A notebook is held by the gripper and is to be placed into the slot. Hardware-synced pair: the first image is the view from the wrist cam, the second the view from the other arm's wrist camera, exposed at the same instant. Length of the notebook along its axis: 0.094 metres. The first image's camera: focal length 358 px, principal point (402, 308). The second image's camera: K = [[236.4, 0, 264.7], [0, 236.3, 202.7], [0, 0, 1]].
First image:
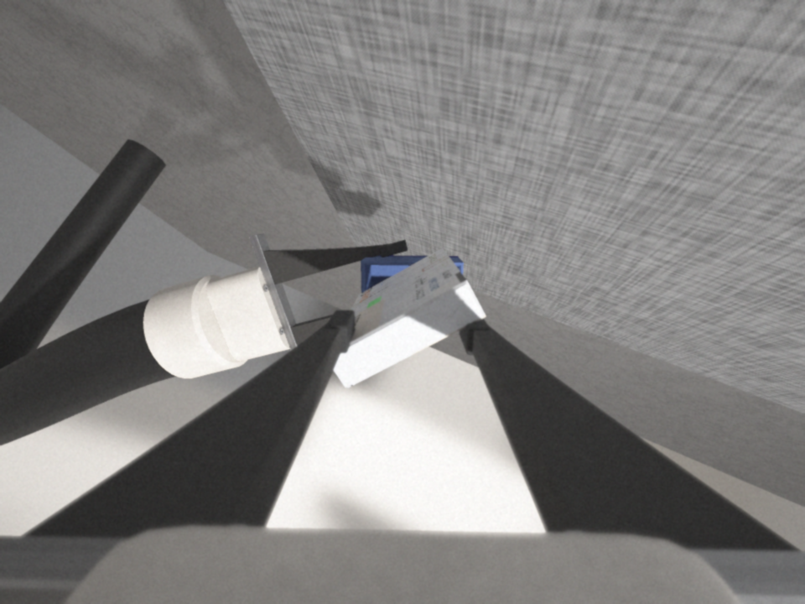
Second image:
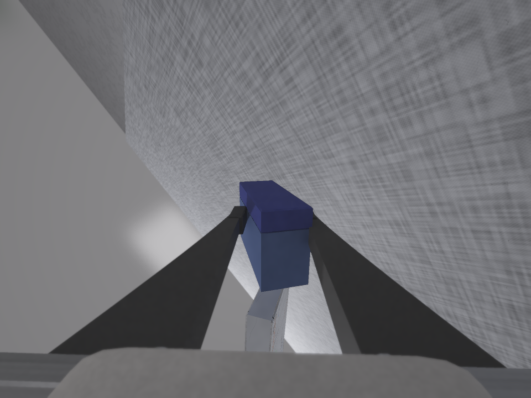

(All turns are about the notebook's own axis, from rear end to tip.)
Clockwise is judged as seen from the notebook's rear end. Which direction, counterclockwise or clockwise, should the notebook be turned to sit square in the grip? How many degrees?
Clockwise, 30°
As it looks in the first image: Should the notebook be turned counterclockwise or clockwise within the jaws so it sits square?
Clockwise
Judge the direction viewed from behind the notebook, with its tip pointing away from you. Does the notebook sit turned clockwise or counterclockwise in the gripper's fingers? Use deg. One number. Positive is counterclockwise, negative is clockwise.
30
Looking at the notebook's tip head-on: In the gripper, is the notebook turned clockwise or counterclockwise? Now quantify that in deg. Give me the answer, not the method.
Clockwise, 30°
